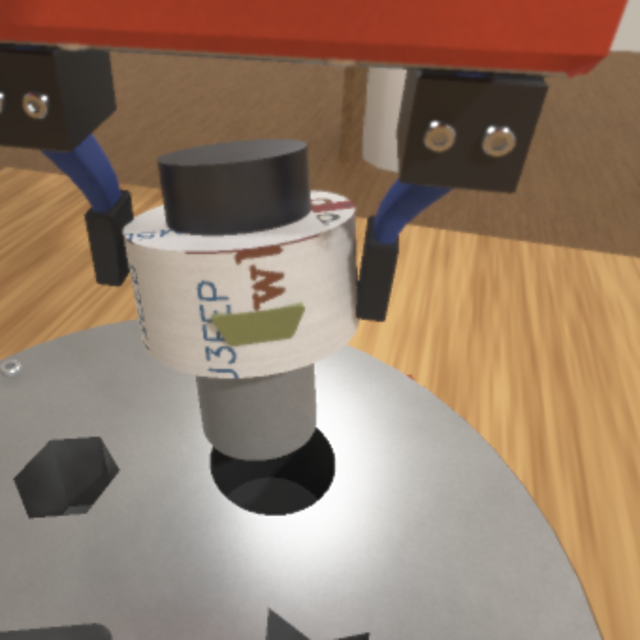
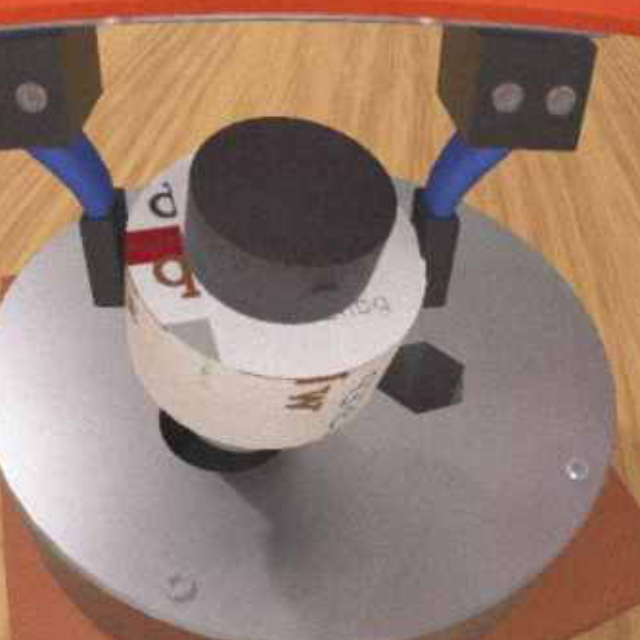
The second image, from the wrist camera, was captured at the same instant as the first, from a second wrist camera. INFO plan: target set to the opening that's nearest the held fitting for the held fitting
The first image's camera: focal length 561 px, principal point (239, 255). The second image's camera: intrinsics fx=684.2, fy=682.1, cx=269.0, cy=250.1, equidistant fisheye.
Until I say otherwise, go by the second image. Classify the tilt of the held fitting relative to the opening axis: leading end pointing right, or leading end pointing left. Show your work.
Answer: Leading end at (239, 397)
50 mm back along its center line: (278, 248)
If it were straight, that would be at (242, 204)
The difference has a component of 34.7 px right
At about 6.23 px/mm, that's 34.7 / 6.23 = 5.6 mm
Its rear end leans asin(5.6 / 50) = 6° that way, so its leading end points left
Final answer: left
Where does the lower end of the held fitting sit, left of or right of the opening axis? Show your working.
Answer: Leading end at (239, 397), opening at (225, 417)
Gap along the axis ≈ 9.4 mm
Pushed straight in, it lands at (239, 423)
Its miss has a component of 14.0 px right
Scale that way ≈ 4.45 px/mm
Offset = 14.0 / 4.45 = 3.1 mm
Final answer: right
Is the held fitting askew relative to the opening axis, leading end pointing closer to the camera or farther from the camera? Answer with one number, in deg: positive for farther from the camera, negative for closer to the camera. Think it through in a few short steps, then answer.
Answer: Leading end at (239, 397)
50 mm back along its center line: (278, 248)
If it were straight, that would be at (242, 204)
The difference has a component of 37.1 px closer to the camera
At about 3.7 px/mm, that's 37.1 / 3.7 = 10.0 mm
Its rear end leans asin(10.0 / 50) = 12° that way, so its leading end points farther from the camera
Final answer: +12
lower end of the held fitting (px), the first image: (260, 424)
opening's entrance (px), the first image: (272, 458)
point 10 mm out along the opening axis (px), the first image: (272, 429)
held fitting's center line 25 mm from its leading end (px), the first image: (250, 328)
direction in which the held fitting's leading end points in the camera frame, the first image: [0.10, 0.94, 0.31]
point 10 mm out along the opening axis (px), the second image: (225, 389)
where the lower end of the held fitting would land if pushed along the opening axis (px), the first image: (260, 451)
